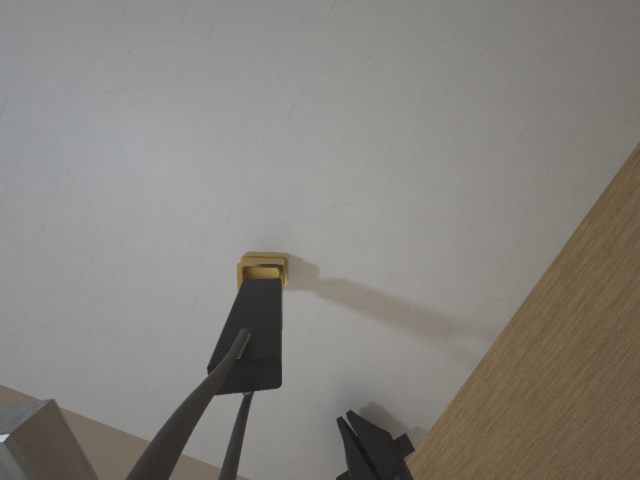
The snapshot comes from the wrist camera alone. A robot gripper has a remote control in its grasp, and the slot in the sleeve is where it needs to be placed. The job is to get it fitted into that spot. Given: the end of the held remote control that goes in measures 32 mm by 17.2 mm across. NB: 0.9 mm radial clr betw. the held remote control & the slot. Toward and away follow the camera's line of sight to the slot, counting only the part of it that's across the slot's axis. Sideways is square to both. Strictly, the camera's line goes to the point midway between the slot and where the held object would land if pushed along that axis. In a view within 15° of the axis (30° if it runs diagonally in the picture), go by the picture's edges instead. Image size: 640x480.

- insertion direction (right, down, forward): [-0.04, -0.19, 0.98]
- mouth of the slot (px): [260, 278]
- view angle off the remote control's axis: 24.2°

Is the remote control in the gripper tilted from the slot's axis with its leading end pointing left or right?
left

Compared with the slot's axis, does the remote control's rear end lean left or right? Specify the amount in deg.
6.2° right
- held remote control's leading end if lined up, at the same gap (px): [254, 288]
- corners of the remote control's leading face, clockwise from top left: [242, 279], [282, 277], [282, 296], [243, 299]
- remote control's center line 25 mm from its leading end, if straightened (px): [256, 301]

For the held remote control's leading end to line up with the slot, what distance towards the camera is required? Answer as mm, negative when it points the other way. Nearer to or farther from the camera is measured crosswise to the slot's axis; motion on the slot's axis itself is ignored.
-3.4

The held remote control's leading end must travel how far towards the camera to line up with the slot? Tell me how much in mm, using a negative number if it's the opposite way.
-3.4
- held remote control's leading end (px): [262, 288]
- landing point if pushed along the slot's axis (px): [267, 277]
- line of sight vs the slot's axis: 22.1°

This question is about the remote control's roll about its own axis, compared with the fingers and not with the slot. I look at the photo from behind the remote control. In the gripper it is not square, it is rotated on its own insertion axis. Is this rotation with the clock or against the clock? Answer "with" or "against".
with

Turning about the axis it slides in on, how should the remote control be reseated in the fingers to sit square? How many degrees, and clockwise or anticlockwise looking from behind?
10.6 degrees anticlockwise
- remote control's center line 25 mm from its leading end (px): [259, 302]
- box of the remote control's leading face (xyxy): [242, 277, 282, 299]
